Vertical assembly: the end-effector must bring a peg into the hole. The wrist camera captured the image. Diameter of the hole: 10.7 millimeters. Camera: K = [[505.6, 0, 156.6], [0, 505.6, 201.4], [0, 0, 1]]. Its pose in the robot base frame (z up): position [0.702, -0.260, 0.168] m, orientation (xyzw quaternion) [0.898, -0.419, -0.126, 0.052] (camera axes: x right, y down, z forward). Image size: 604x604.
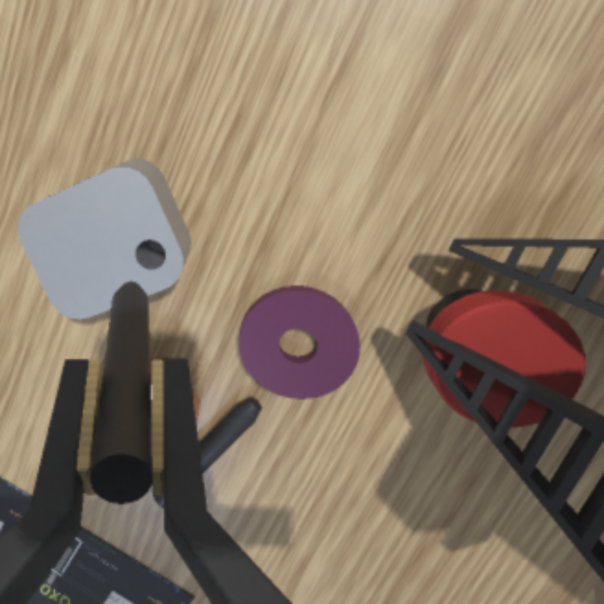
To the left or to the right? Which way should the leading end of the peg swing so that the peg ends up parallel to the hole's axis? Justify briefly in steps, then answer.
Leading end at [130, 291]
50 mm back along its center line: [124, 426]
If it were straight, that would be at [62, 400]
The difference has a component of 59.0 px to the right
At about 5.68 px/mm, that's 59.0 / 5.68 = 10.4 mm
Its tail end leans asin(10.4 / 50) = 12° that way, so its leading end points to the left
Final answer: Right
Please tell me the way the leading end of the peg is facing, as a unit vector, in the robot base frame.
[-0.06, 0.22, -0.97]
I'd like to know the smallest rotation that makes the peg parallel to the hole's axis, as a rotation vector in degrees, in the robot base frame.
[-13, -3, 0]
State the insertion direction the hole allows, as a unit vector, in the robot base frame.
[0.00, 0.00, -1.00]
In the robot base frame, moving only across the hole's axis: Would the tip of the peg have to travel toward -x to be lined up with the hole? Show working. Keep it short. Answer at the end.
Move to the right ≈ -2.4 mm, along [0.63, -0.78, 0.00]
Move toward the bottom of the picture ≈ 2.0 mm, along [-0.78, -0.63, 0.00]
x: -2.4 × 0.63 + 2.0 × -0.78 = -3.1 mm
Final answer: Yes
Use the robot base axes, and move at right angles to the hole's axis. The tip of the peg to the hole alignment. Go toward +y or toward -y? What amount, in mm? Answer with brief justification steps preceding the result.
Move to the right ≈ -2.4 mm, along [0.63, -0.78, 0.00]
Move toward the bottom of the picture ≈ 2.0 mm, along [-0.78, -0.63, 0.00]
y: -2.4 × -0.78 + 2.0 × -0.63 = 0.6 mm
Final answer: +y, 0.6 mm
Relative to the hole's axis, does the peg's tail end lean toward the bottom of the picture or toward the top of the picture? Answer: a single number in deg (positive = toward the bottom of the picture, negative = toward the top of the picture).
+5
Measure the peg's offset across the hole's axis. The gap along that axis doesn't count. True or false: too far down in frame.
False
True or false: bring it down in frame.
True
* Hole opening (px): [150, 254]
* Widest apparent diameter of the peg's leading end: 23 px
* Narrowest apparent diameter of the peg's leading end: 21 px
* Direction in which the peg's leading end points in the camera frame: [-0.03, -0.29, 0.96]
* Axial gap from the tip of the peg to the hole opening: 38.3 mm
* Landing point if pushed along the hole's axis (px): [157, 249]
